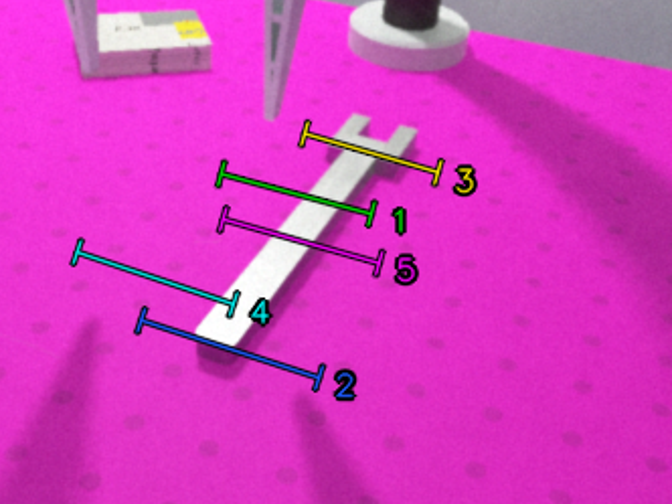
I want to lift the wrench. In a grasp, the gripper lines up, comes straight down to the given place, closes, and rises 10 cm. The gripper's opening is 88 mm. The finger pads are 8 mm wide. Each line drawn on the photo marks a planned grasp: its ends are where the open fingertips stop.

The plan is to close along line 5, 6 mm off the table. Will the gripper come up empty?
No
